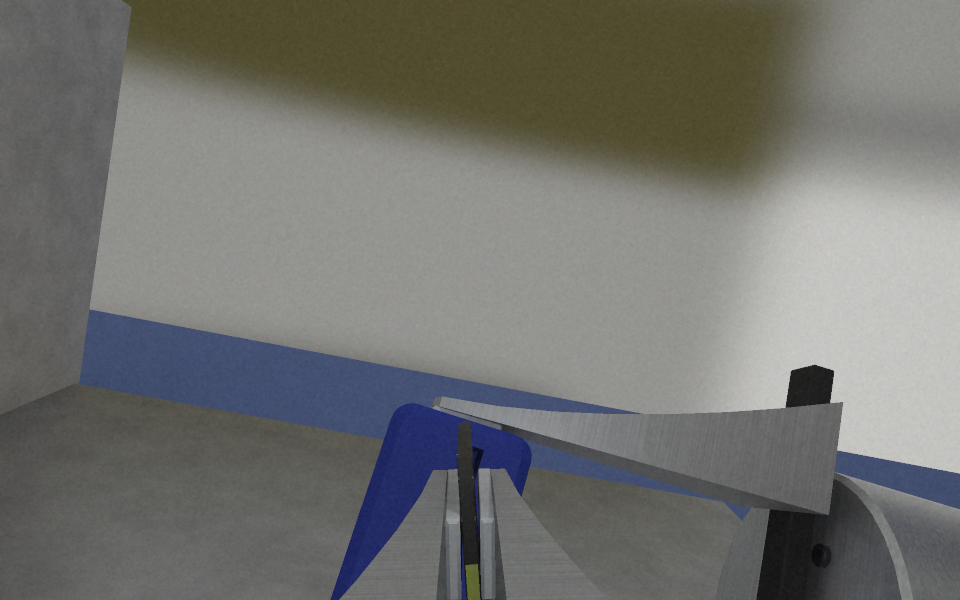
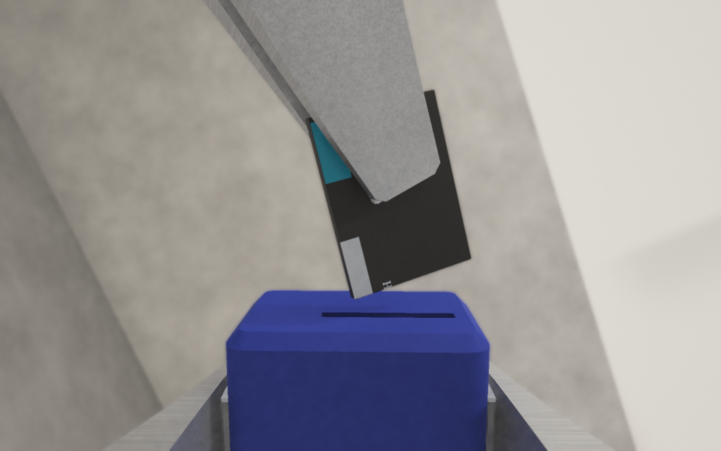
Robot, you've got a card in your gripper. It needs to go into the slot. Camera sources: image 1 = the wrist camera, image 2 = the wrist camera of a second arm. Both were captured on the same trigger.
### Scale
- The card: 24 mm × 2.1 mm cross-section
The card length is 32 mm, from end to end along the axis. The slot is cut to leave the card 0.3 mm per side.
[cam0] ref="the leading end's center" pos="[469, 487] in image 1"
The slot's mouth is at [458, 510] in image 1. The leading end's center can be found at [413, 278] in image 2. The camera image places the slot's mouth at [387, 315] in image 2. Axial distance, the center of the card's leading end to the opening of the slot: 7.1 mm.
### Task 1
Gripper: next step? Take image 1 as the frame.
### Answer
Tilt the card's back end 5° right and 13° up in the image, pivoting on its leading end. Roll it 22° clockwise, as seen from its back end. Move the card 1.4 mm left and 4.3 mm down in the image. Then push it straight in.

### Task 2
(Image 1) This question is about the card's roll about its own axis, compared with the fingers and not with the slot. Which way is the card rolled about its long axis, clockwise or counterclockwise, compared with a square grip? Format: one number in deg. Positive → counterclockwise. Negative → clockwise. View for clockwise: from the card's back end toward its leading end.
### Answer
3
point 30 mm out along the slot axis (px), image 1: [473, 519]
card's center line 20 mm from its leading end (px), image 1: [469, 519]
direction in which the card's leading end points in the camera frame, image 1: [-0.02, 0.02, 1.00]
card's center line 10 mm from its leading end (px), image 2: [400, 225]
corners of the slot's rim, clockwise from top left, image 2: [322, 312], [453, 313], [455, 318], [320, 316]
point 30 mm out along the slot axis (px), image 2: [389, 150]
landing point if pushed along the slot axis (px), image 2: [412, 315]
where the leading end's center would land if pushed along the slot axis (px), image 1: [466, 487]
